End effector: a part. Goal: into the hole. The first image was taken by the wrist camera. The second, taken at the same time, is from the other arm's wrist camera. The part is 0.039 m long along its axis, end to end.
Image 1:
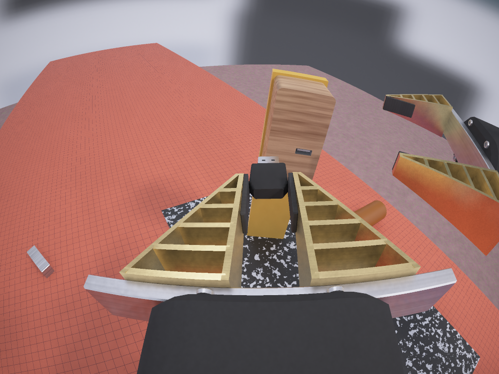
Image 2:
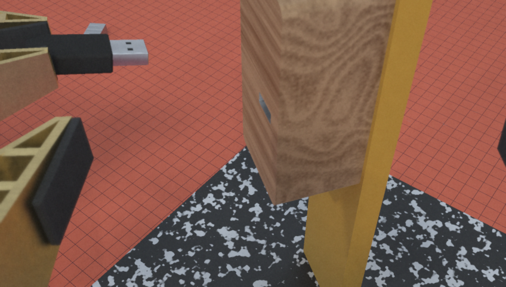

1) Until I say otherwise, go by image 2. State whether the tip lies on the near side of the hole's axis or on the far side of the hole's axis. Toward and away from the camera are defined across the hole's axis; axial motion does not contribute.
far side
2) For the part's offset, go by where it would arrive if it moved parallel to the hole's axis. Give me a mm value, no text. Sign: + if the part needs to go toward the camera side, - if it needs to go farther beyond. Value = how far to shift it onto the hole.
16
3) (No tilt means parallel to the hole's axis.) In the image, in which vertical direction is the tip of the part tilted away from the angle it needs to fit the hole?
Down
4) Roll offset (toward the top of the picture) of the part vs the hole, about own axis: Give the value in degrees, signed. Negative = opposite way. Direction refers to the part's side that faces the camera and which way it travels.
10
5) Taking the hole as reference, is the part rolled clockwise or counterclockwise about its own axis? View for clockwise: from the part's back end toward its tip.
counterclockwise
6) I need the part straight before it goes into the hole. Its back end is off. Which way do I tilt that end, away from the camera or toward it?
Away from the camera.
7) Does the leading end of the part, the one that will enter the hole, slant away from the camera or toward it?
away
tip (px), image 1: (268,159)
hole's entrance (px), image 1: (303,152)
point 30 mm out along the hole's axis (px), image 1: (309,176)
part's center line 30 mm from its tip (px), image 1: (268,184)
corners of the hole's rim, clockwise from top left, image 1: (296,148), (312,150), (310,155), (294,153)
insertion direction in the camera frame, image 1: [0.03, -0.63, 0.77]
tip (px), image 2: (146,52)
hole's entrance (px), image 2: (264,107)
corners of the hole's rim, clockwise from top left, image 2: (259,91), (270,113), (270,124), (259,101)
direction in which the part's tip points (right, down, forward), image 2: [0.95, -0.07, 0.30]
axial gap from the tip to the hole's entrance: 34 mm
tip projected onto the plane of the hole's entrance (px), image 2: (239,34)
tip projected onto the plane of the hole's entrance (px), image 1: (267,133)
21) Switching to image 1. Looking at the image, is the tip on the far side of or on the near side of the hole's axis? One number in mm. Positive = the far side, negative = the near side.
-20
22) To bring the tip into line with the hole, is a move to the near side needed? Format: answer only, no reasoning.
no
